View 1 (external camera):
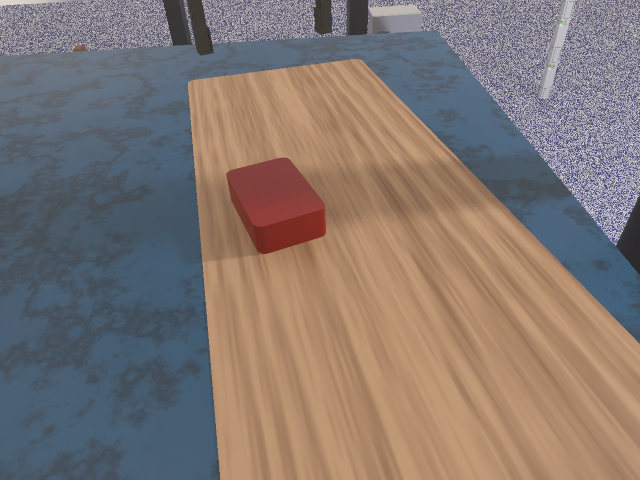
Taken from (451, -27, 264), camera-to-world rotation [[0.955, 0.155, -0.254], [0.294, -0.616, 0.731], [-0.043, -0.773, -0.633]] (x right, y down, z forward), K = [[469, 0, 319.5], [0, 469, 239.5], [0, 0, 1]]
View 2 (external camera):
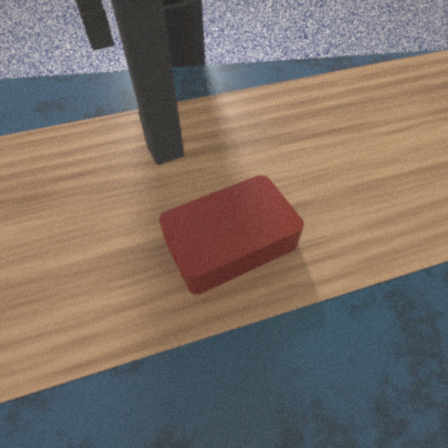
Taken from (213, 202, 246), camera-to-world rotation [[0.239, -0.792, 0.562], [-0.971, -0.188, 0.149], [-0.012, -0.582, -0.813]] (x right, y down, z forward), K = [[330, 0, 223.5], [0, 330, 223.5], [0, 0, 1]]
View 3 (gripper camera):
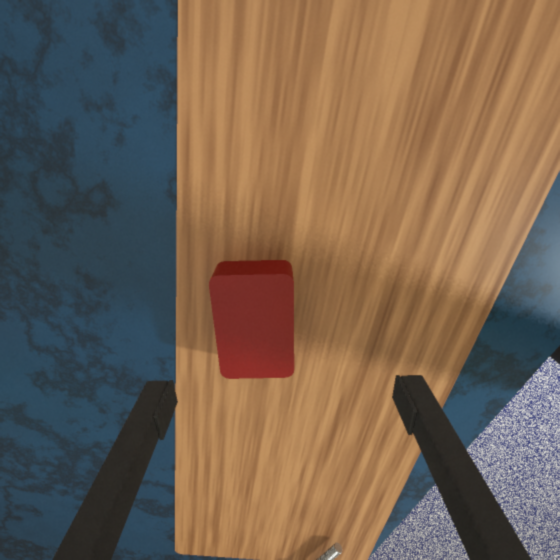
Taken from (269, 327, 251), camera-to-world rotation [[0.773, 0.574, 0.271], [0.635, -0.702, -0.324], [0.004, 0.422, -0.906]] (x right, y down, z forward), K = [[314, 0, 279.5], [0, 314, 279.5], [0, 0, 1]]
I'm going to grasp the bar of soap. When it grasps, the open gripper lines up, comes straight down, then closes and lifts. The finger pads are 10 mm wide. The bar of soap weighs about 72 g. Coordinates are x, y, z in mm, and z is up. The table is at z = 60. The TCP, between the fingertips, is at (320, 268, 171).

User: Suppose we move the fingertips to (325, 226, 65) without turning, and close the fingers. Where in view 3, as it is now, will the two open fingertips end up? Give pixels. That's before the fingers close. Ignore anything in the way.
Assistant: (196, 315) and (302, 313)

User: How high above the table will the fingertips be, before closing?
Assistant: 5 mm

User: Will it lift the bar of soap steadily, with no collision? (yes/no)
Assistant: yes

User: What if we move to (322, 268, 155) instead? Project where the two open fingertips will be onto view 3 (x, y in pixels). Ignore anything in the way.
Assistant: (193, 361) and (383, 357)

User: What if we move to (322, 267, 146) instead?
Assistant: (196, 349) and (374, 345)
